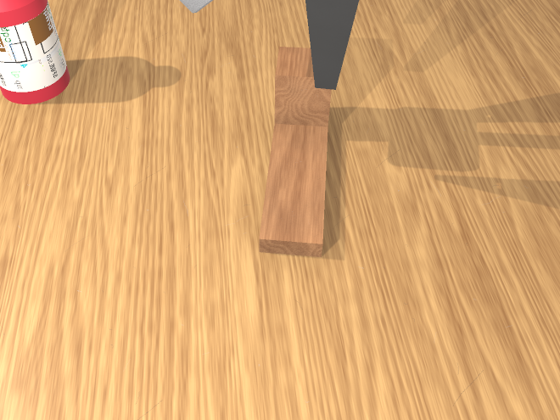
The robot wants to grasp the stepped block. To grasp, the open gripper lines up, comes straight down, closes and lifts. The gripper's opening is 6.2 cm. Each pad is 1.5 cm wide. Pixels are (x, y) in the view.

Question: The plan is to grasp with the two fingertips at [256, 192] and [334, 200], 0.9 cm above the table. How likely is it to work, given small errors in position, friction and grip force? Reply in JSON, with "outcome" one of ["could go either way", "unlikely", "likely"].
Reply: {"outcome": "likely"}
